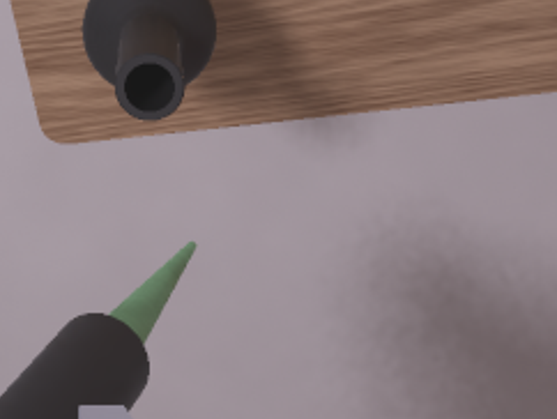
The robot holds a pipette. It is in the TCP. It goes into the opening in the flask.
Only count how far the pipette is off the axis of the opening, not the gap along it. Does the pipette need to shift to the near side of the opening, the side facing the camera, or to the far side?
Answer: near
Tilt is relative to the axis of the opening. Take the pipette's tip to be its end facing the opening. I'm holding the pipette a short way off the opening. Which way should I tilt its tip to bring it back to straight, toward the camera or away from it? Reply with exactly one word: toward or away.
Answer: toward
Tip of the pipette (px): [192, 245]
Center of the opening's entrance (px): [149, 87]
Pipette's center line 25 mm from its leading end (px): [155, 292]
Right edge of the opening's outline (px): [174, 86]
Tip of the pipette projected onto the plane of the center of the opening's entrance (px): [186, 187]
